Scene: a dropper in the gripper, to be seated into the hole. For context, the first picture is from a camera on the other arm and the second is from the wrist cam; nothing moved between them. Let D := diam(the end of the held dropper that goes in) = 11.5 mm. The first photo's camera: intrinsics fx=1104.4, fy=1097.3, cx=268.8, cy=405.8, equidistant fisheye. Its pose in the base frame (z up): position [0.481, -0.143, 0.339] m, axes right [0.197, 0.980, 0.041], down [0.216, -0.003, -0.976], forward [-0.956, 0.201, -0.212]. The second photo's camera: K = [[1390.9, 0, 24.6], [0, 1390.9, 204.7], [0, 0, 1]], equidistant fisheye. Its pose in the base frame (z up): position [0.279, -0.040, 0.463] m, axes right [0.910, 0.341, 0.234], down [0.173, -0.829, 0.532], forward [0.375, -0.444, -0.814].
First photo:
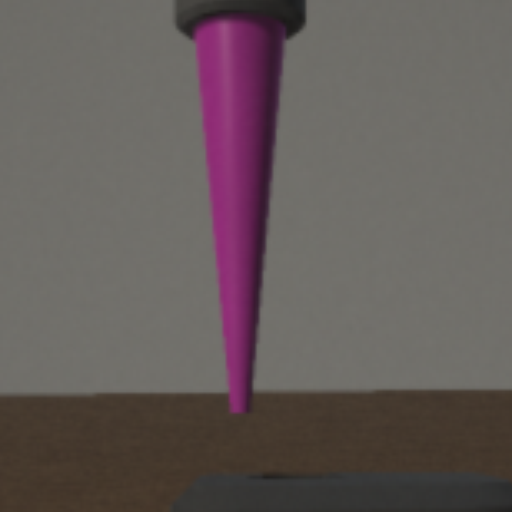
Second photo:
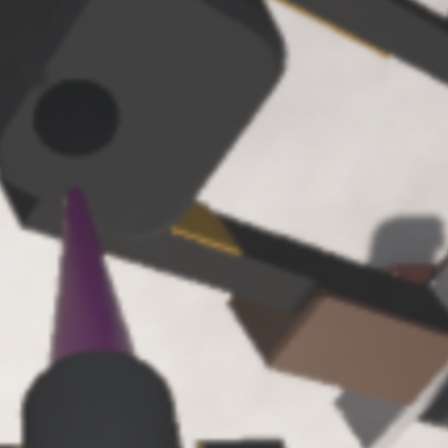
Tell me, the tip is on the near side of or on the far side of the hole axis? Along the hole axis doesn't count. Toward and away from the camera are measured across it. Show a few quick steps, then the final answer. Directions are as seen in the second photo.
The second photo: tip at (75, 193), hole at (76, 118)
The first photo: tip at (240, 412), hole at (296, 476)
Let g be the gap along the axis, d the offset away from the second photo's camera, and s the offset to the right in the second photo
s ≈ -1.3 mm
In the second photo it looks 10.0 mm out along the axis: 0.42 g + 0.91 d + 0.01 s = 10.0
In the first photo it looks 7.6 mm out along the axis: 1.0 g - 0.03 d - 0.04 s = 7.6
Solving: g = 7.8 mm, d = 7.4 mm
Answer: Far side
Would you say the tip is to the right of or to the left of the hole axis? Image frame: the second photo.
Left
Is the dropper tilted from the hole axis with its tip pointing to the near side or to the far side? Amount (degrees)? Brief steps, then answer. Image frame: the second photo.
Tip at (75, 193)
50 mm back along its center line: (98, 419)
If it were straight, that would be at (97, 419)
The difference has a component of 0.1 px to the far side
At about 7.58 px/mm, that's 0.1 / 7.58 = 0.0 mm
Its rear end leans asin(0.0 / 50) = 0° that way
Answer: 0°
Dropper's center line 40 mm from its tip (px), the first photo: (240, 89)
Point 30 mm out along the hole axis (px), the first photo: (294, 234)
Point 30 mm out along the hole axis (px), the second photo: (88, 225)
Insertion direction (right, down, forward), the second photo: [-0.02, -0.48, 0.88]
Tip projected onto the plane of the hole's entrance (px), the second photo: (72, 167)
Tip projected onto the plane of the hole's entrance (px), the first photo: (241, 477)
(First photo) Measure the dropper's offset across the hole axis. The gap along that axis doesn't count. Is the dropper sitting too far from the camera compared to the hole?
No
